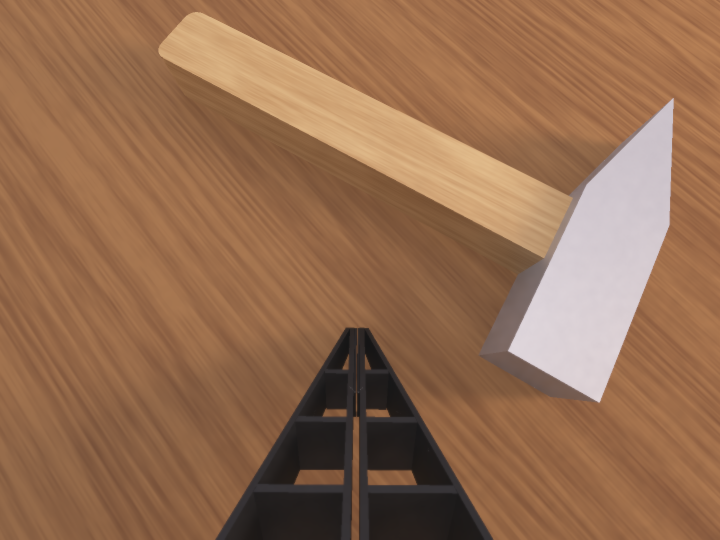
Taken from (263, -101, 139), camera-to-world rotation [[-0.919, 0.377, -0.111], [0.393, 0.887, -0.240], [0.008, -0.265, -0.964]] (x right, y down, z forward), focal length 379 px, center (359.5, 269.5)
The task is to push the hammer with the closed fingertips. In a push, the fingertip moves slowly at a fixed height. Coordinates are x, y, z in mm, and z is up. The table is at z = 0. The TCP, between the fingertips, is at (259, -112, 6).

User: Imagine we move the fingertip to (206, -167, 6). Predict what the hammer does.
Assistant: It slides, and turns clockwise by about 20° (seen from above).

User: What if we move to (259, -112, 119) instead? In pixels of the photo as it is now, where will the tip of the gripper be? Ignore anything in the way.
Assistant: (358, 169)
